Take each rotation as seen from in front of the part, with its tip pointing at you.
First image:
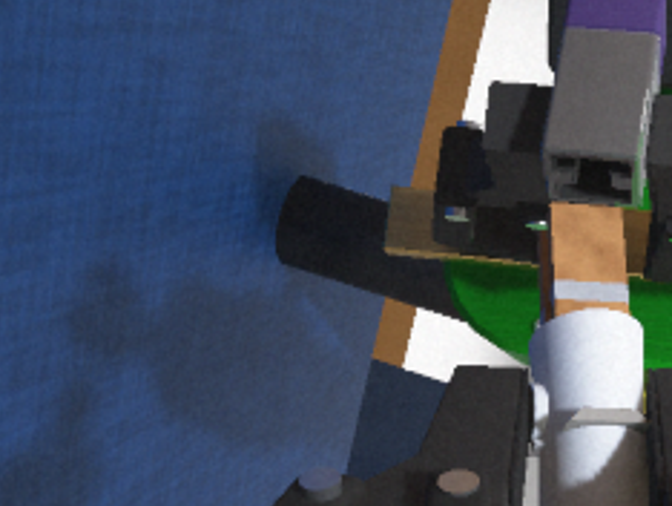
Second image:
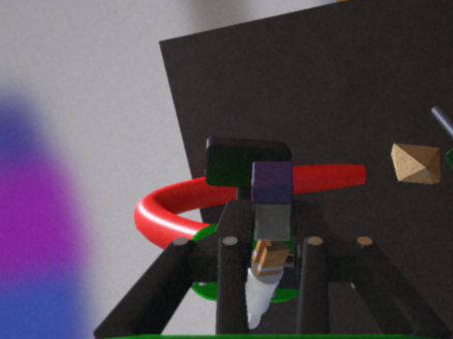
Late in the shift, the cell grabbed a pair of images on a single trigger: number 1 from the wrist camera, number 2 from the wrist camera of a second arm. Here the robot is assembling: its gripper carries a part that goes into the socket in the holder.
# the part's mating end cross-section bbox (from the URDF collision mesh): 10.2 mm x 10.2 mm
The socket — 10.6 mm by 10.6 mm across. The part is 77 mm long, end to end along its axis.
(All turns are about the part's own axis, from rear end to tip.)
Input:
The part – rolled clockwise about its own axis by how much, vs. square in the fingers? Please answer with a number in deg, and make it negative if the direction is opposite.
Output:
-13
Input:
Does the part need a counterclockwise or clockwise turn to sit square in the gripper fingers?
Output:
Clockwise
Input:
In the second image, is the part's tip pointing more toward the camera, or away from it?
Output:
Toward
